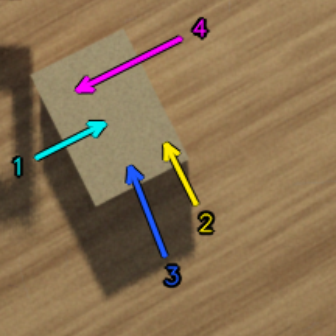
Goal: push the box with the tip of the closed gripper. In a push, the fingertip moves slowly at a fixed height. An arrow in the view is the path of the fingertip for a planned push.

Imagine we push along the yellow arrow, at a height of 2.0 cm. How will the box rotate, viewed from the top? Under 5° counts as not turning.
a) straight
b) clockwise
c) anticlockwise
c
